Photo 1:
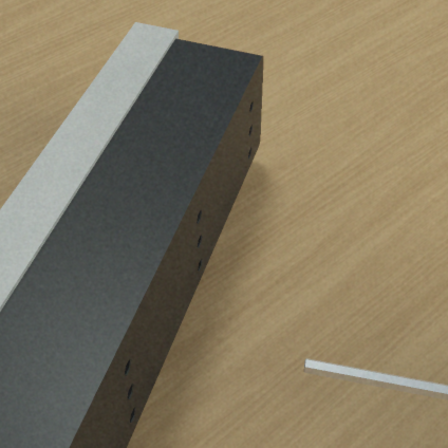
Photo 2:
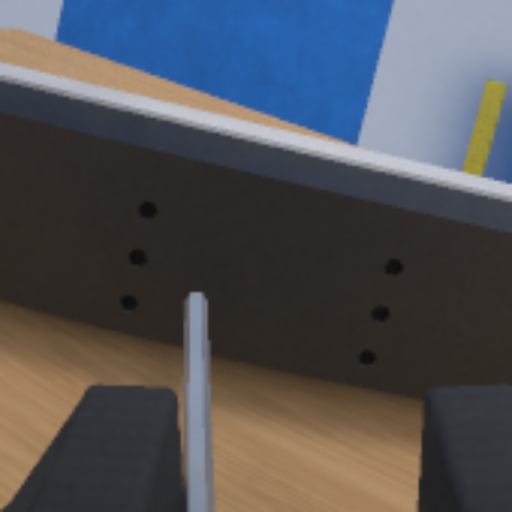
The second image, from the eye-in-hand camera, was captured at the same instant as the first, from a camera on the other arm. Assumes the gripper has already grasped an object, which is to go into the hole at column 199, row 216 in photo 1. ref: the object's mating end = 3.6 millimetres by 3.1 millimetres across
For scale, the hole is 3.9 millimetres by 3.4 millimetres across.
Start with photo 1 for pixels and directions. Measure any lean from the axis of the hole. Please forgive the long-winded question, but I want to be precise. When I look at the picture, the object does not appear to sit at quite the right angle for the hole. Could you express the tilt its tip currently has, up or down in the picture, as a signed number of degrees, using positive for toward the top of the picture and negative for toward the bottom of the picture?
-5.5°

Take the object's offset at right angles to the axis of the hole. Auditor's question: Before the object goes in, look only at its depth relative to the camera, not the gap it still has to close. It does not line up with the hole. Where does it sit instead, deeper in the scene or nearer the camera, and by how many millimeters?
Nearer the camera, 22.5 mm

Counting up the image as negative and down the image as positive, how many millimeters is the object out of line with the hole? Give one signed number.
+29.9 mm

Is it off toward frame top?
No

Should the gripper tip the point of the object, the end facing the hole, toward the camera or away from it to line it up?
Away from it

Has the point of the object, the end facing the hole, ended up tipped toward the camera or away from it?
Toward the camera

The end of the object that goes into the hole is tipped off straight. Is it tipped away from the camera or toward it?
toward
